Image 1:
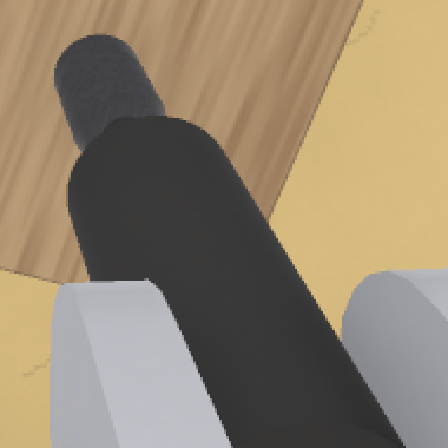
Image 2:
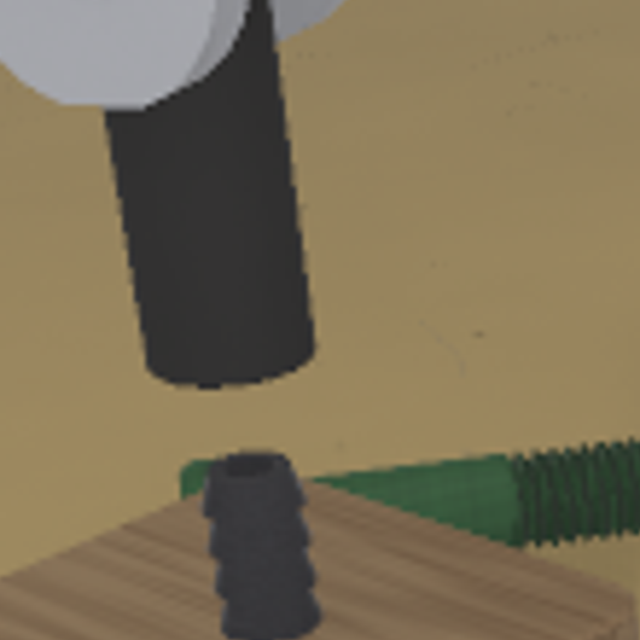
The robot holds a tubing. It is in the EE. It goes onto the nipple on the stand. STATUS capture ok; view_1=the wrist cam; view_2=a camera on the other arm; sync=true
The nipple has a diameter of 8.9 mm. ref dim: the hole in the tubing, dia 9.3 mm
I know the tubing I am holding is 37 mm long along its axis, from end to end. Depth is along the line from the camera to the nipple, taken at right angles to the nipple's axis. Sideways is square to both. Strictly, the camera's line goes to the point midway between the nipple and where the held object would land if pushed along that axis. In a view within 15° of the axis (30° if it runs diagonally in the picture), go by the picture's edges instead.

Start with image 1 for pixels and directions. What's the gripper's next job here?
It's lined up and straight, so push it straight on.
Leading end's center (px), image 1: [149, 190]
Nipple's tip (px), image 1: [126, 139]
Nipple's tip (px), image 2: [248, 466]
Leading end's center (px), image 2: [232, 358]
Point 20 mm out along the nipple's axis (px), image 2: [213, 232]
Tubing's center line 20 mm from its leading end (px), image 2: [194, 112]
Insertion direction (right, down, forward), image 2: [0.05, 0.86, 0.51]
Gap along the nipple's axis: 9 mm
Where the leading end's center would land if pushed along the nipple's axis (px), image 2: [248, 466]
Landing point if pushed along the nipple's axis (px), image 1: [126, 139]
